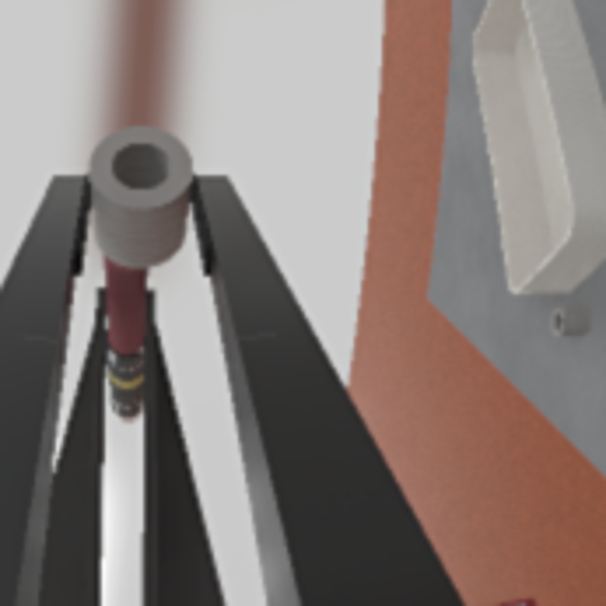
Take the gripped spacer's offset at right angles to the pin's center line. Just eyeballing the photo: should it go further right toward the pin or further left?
It should go further left.

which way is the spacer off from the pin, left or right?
right

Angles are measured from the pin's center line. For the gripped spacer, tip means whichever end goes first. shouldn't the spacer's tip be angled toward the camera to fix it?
no
